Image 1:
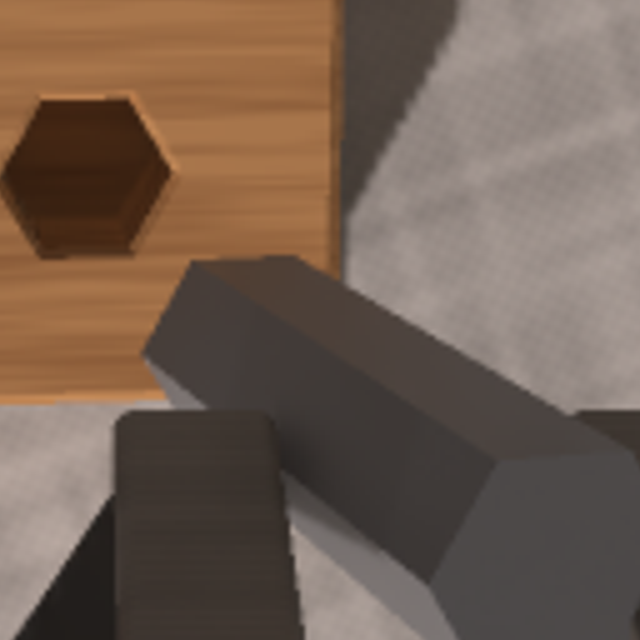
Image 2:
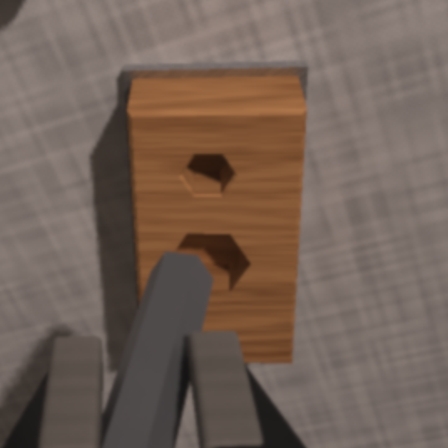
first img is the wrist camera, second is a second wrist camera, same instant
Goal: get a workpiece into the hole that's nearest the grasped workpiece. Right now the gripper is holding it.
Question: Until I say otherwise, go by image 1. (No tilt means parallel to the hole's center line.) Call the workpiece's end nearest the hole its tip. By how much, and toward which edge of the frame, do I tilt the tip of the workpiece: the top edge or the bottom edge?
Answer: 2° toward the top edge
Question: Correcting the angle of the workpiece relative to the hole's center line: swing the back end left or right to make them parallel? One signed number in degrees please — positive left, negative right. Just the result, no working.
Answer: 9
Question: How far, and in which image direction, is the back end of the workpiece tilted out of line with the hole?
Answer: 9° to the right
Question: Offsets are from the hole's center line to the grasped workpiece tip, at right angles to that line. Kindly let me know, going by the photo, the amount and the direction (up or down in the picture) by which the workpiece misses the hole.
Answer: Down, 2.4 mm
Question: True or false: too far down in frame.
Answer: True
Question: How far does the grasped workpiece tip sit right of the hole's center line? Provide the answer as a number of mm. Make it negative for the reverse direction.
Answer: 5.8
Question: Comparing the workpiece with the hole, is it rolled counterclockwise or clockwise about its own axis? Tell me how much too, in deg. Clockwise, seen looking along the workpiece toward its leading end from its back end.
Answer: 0 degrees
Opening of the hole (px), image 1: (87, 175)
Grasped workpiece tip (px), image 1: (242, 347)
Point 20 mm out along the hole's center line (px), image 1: (112, 231)
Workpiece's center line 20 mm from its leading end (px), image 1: (349, 424)
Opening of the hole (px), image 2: (207, 175)
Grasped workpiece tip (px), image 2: (181, 275)
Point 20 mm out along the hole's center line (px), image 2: (209, 220)
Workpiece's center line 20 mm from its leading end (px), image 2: (162, 344)
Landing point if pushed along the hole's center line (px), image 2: (184, 167)
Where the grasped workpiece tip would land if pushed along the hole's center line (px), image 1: (162, 204)
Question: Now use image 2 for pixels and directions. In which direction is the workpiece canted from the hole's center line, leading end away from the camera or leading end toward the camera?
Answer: Toward
